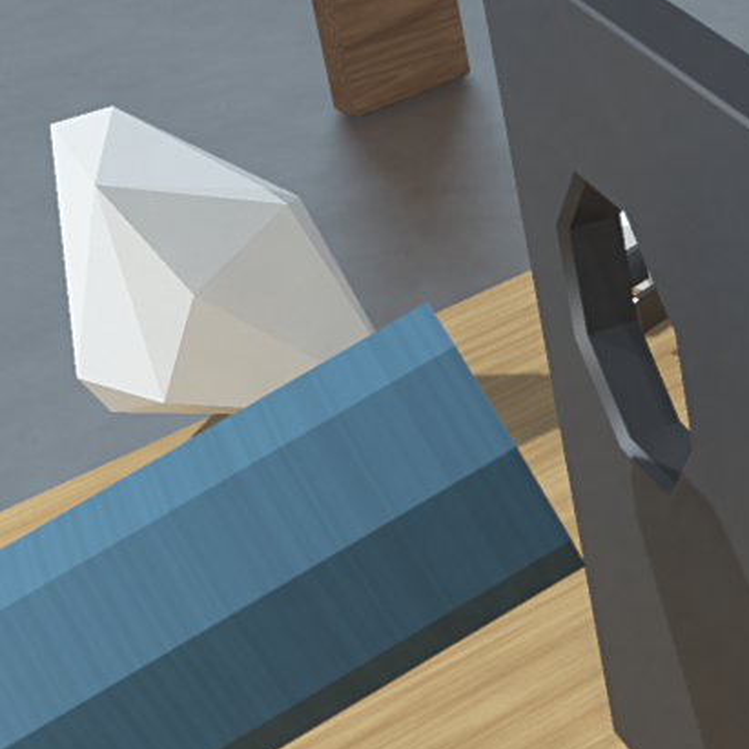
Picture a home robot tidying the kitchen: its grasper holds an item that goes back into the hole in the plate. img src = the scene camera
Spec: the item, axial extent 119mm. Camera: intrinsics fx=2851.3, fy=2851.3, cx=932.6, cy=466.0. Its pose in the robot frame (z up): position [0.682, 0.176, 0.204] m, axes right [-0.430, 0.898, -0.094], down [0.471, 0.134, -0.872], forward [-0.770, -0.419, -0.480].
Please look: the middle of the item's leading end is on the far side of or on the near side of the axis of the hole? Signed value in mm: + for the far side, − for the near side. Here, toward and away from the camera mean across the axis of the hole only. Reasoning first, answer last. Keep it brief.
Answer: Tip at (507, 435), hole at (622, 335)
Gap along the axis ≈ 13.7 mm
Pushed straight in, it lands at (636, 394)
Its miss has a component of 4.8 px to the far side
Scale that way ≈ 2.83 px/mm
Offset = 4.8 / 2.83 = 1.7 mm
So: 1.7
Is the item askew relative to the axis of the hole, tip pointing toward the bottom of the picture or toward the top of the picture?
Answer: up
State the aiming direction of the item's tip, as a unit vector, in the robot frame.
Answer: [-0.71, 0.64, 0.30]
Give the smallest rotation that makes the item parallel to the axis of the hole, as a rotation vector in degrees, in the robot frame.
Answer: [-11, -14, 5]
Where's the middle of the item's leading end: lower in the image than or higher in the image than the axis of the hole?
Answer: lower
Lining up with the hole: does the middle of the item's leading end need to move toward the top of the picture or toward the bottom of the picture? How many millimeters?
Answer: 6.1 mm up
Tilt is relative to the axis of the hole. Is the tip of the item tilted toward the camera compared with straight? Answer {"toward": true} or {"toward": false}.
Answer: {"toward": true}
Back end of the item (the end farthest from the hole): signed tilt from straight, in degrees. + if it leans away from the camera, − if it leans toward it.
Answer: 13°
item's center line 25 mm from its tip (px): (284, 566)
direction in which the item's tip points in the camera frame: [0.85, -0.51, 0.13]
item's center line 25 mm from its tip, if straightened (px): (262, 512)
